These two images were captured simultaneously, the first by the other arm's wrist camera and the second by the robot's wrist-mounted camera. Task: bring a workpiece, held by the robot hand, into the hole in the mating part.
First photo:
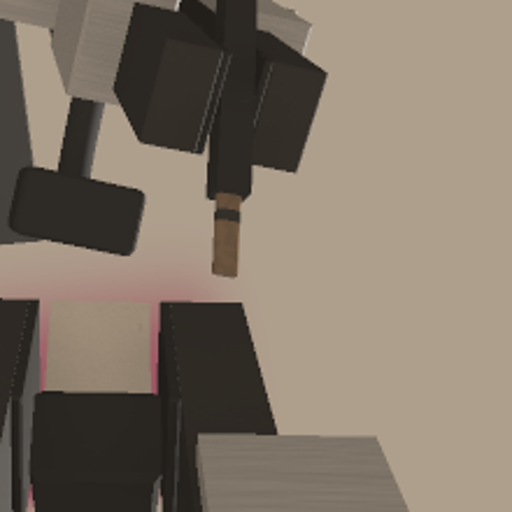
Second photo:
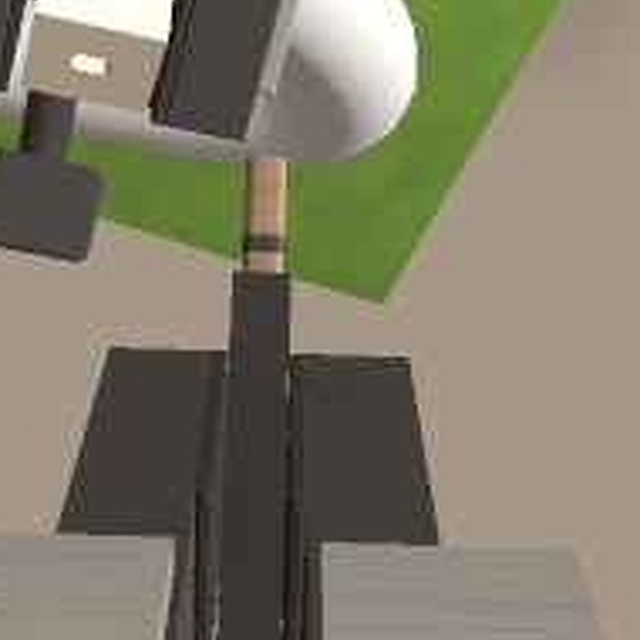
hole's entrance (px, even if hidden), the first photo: (100, 322)
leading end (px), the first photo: (225, 274)
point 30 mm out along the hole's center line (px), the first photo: (103, 192)
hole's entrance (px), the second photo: (92, 65)
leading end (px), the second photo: (266, 161)
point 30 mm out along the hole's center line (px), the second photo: (64, 246)
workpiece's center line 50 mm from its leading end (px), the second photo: (252, 552)
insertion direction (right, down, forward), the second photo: [0.02, -0.79, 0.61]
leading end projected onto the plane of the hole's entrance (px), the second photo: (269, 88)
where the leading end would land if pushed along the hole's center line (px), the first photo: (229, 333)
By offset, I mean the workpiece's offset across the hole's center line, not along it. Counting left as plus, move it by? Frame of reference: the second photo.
24 mm
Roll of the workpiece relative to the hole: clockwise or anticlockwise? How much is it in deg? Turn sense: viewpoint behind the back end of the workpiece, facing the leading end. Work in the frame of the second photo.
Hard to tell from this view: somewhere between 3° clockwise and 27° anticlockwise. A closer look or another angle would help.
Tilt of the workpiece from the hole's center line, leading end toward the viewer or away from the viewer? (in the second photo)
toward
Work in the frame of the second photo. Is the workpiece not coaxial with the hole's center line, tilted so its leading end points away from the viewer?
no
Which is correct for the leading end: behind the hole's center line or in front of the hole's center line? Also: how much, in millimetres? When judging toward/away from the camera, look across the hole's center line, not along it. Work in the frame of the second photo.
behind, 1 mm
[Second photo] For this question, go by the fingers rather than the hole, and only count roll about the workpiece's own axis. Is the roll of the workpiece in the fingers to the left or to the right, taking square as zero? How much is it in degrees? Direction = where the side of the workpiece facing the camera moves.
Hard to tell from this view: somewhere between 21° left and 9° right. I'd look again from closer, or from another side.
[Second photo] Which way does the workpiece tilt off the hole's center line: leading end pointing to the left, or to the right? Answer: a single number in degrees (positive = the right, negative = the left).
-2
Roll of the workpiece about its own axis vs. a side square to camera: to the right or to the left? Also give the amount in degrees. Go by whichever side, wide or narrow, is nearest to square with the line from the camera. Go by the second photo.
Can't tell exactly from this view: somewhere between 8° left and 21° right. I'd look again from closer, or from another side.
